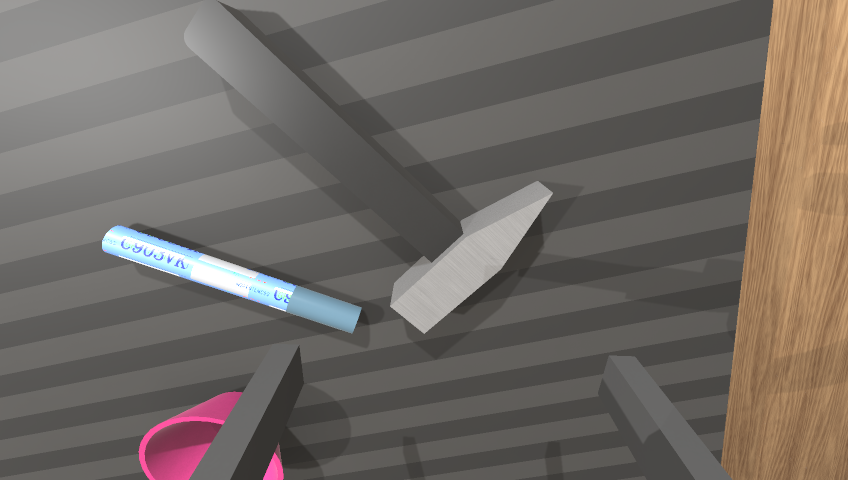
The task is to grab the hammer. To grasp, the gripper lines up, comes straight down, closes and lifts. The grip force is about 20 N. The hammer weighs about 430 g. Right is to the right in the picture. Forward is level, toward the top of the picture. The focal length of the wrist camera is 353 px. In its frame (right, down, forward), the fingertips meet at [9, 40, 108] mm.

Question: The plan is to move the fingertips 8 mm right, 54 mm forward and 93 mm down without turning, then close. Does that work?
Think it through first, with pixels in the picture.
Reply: Open fingertips: [366, 143] and [554, 150]
Their height above the table: 9 mm
Way in: a finger hits the hammer at [345, 128].
Answer: No

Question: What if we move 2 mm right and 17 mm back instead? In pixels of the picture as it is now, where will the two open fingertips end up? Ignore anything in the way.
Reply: [315, 405] and [599, 415]

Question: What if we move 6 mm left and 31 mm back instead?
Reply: [295, 436] and [567, 445]

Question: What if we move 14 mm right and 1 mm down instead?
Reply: [348, 363] and [648, 373]

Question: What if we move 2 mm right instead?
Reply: [306, 364] and [608, 374]
